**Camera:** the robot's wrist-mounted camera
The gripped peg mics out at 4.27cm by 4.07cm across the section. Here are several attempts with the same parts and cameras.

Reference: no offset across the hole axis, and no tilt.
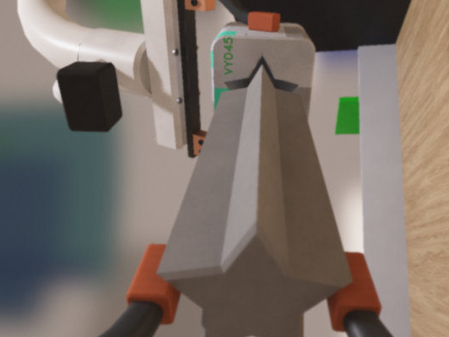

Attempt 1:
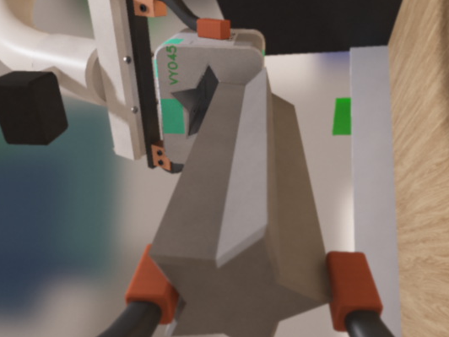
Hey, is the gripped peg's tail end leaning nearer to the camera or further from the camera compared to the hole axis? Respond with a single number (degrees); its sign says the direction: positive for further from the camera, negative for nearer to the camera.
0
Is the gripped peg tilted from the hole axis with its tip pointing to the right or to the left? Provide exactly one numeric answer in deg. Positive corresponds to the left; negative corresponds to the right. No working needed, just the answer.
0
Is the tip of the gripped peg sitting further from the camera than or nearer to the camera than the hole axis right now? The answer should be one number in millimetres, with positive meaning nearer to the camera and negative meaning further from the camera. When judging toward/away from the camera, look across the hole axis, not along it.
9
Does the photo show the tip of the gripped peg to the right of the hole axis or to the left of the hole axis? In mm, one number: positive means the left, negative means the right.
-23
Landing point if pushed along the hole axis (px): [253, 103]
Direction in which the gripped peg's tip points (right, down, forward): [0.03, -0.49, 0.87]
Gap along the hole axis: 2 mm

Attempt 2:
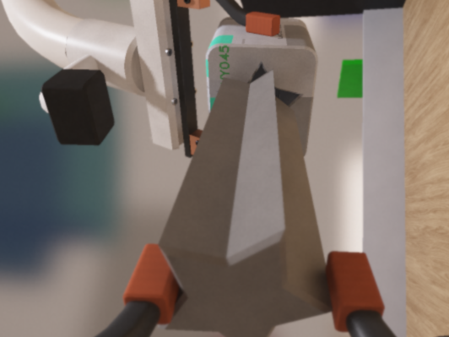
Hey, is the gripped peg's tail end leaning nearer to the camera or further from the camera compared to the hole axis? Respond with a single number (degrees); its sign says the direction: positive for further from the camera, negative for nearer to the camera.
-6
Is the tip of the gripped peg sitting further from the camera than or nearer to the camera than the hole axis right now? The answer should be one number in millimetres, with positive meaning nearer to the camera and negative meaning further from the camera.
1
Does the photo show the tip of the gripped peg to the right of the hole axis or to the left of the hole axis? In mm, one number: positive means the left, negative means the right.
3
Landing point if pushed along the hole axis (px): [254, 103]
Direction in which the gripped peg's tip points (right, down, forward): [0.03, -0.49, 0.87]
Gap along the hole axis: 2 mm

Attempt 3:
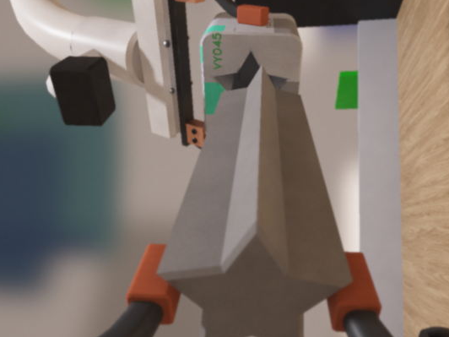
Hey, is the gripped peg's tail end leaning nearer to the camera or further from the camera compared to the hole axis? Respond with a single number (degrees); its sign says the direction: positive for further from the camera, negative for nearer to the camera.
-4
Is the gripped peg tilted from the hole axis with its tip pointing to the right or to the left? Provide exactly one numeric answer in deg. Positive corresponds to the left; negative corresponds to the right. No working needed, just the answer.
0
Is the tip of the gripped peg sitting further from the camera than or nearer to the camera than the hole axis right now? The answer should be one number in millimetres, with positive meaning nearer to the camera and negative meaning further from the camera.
1
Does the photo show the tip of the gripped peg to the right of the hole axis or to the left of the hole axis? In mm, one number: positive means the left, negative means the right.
-7
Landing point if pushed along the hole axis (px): [261, 90]
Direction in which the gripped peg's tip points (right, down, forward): [0.03, -0.49, 0.87]
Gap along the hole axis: 23 mm

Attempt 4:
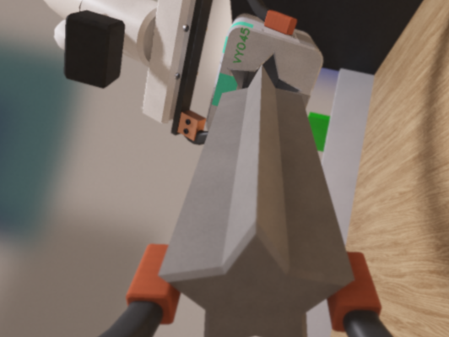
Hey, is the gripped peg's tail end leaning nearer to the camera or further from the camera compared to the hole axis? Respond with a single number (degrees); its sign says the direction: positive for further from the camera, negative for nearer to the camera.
0
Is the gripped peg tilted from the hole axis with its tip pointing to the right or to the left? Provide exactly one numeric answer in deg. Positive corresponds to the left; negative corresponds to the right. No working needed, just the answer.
0
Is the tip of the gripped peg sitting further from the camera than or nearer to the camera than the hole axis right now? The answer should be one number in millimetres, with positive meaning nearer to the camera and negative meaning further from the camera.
0
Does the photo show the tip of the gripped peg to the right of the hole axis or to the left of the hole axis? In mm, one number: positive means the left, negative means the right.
0
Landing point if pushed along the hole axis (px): [261, 91]
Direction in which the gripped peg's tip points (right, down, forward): [0.03, -0.49, 0.87]
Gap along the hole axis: 25 mm

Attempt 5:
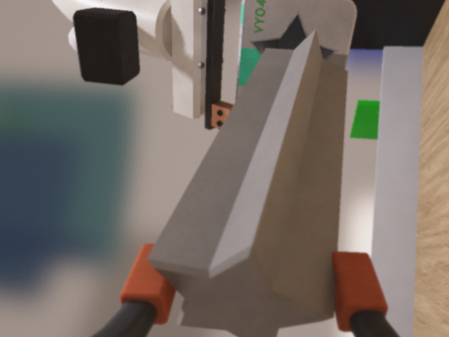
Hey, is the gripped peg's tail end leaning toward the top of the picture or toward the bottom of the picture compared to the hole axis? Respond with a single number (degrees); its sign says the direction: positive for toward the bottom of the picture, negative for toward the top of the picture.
9
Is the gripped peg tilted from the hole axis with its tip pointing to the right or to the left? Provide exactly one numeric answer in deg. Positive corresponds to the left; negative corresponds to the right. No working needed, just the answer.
-7
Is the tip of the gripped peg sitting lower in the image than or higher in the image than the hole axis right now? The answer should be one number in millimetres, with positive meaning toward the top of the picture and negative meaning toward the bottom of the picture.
-3
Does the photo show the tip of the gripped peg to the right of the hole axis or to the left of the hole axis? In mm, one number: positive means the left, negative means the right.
-6
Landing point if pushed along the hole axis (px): [302, 66]
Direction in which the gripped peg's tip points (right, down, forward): [0.22, -0.61, 0.76]
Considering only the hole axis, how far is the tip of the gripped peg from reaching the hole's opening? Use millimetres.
Hard to tell when looking along the axis: roughly 0 to 14 mm. A side view would settle it.

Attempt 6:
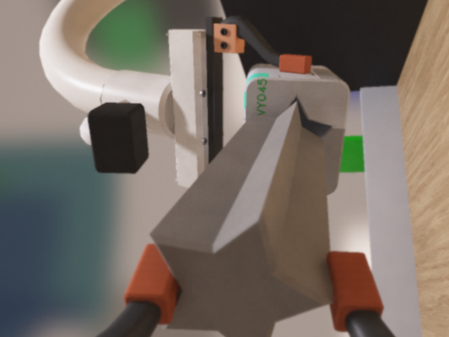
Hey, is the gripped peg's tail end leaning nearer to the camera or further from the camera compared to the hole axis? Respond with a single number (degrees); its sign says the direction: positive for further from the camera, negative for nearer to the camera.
-5
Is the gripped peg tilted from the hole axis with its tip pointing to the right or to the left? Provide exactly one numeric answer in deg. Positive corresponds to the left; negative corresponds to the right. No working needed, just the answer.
-7
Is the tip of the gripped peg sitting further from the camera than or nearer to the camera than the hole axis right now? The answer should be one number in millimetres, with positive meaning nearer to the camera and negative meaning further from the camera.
2
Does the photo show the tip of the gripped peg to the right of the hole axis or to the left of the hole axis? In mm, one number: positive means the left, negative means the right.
5
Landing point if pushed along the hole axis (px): [283, 136]
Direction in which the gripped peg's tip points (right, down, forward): [0.16, -0.34, 0.92]
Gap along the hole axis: 3 mm

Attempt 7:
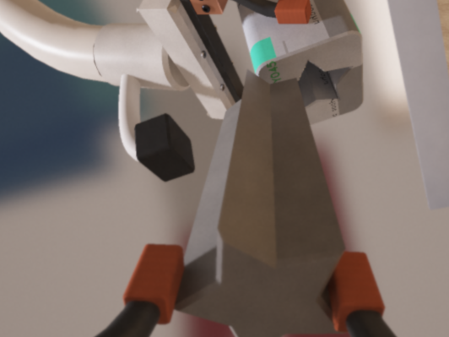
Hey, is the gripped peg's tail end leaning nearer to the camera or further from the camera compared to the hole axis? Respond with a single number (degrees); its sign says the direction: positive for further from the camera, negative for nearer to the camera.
-34
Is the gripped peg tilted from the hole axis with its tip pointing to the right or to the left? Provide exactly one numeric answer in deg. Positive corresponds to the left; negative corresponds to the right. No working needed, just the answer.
-2
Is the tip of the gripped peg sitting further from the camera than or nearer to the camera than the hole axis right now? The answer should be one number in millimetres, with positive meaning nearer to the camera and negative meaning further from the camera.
15
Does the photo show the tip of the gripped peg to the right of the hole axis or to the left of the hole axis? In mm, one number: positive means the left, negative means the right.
29
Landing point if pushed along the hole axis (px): [261, 89]
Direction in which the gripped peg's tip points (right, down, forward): [0.03, -0.49, 0.87]
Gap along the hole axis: 12 mm
